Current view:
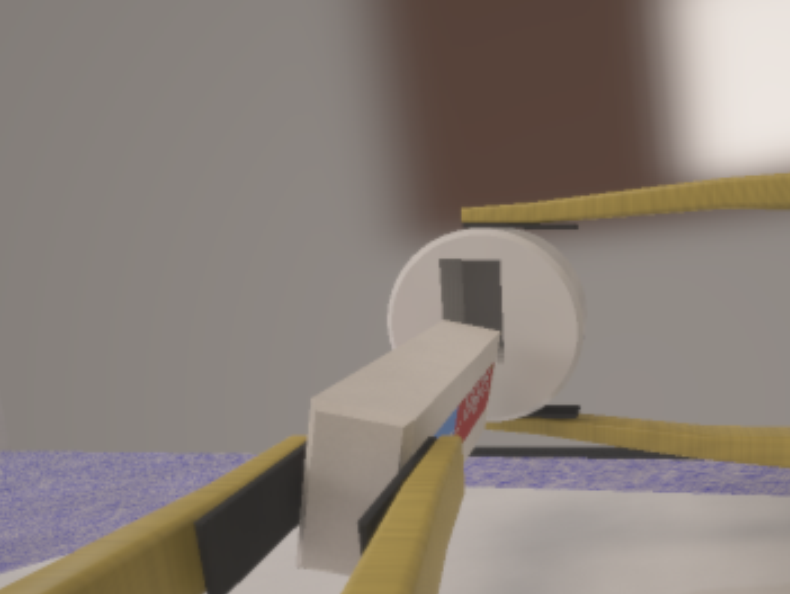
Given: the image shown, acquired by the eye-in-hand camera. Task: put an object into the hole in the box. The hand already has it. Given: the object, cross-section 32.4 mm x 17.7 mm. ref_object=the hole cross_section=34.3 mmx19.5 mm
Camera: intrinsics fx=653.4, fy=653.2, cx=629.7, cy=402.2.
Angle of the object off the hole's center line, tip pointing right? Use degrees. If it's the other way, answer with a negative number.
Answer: 0
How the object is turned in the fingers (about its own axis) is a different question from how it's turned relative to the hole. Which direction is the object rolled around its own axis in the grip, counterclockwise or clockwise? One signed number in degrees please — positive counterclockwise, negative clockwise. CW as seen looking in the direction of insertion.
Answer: -11
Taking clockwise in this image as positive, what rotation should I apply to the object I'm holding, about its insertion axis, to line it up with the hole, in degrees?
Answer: -11°
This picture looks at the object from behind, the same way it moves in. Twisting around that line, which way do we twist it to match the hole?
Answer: Counterclockwise.
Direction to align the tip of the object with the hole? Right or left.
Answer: Right
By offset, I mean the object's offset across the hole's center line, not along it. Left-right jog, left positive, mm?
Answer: -1 mm
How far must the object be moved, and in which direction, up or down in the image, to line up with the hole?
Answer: 18 mm up
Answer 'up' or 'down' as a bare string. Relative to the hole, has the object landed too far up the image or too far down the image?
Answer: down
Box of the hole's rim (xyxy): [438, 259, 504, 364]
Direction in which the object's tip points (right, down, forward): [-0.04, -0.26, 0.96]
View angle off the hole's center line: 14°
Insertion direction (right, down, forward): [-0.04, -0.26, 0.96]
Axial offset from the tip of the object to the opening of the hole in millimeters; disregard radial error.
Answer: Unclear when looking along the axis: probably 0 to 15 mm. A look from the side would help.
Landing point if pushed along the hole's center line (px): [472, 367]
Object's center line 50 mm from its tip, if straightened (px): [423, 419]
